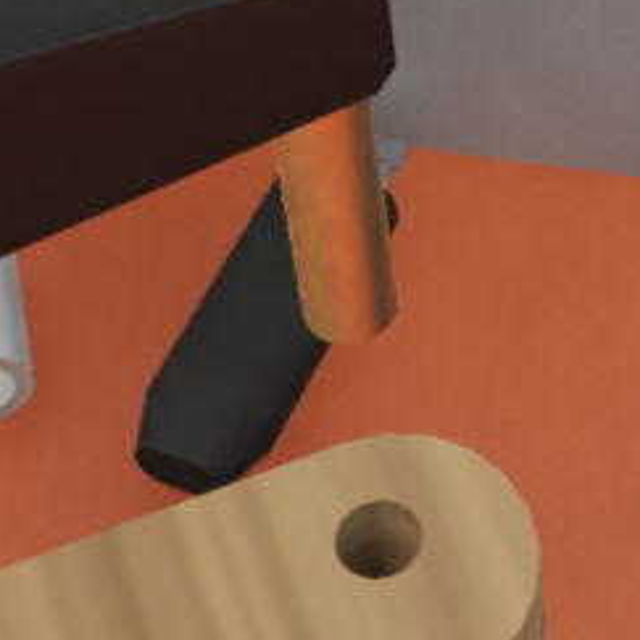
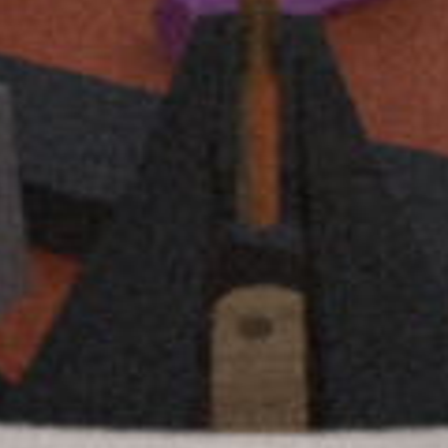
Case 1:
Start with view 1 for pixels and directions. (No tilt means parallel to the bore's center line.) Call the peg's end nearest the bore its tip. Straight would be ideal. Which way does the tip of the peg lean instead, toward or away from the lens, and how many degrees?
Toward the lens, 2.2°
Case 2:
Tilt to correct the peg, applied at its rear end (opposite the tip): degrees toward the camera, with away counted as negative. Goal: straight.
2.2°
